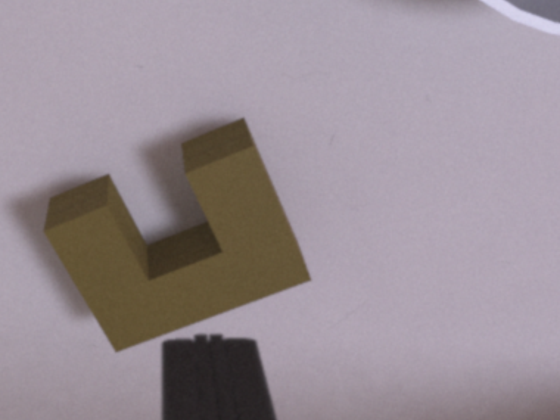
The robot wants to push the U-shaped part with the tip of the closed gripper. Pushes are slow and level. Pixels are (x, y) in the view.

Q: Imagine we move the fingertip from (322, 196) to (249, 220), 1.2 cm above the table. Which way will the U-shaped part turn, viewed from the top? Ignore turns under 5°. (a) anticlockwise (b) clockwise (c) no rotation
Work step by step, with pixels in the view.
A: In the view, it goes mostly left.
The center of mass is at (181, 245).
The push's line passes through the center of mass.
Pushing left, through the center of mass, slides it with almost no turn.
Answer: c
